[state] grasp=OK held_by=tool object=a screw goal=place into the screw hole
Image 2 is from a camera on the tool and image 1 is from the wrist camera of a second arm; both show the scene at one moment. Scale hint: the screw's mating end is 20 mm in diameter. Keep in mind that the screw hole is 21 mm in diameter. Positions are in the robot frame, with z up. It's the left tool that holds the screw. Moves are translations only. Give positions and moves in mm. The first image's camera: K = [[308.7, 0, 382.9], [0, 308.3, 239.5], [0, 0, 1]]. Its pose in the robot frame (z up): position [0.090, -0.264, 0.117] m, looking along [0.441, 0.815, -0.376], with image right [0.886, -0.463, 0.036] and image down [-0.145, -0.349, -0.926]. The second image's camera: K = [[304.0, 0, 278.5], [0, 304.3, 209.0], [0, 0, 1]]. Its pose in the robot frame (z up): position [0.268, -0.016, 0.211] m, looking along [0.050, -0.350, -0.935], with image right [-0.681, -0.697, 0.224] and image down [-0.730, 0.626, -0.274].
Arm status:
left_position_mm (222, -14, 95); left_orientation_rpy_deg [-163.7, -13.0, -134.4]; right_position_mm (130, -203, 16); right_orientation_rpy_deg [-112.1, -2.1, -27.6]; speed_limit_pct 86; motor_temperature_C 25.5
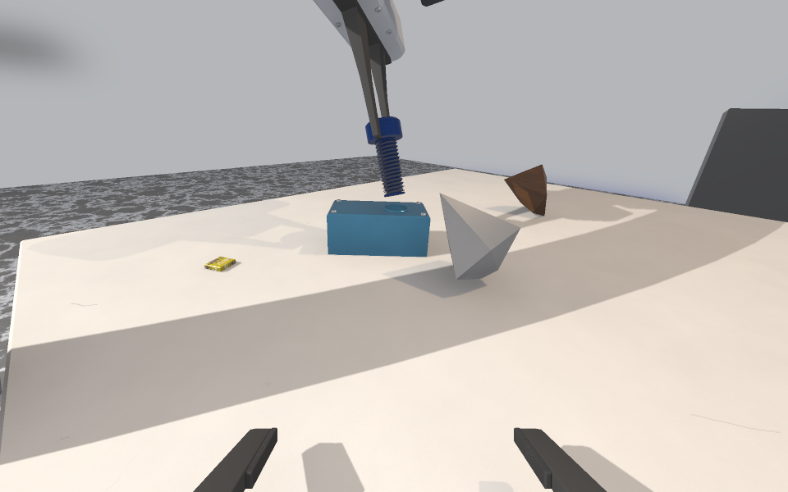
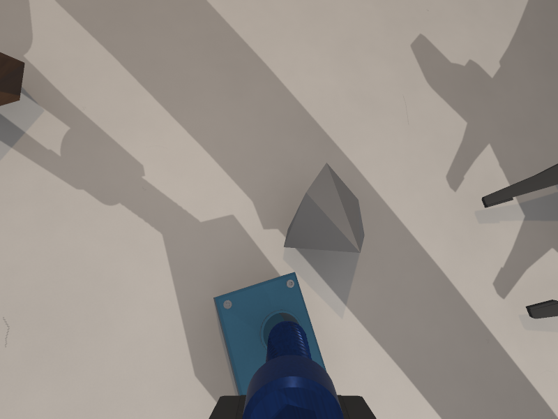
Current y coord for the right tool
-203

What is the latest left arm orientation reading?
[-163.7, -13.0, -134.4]
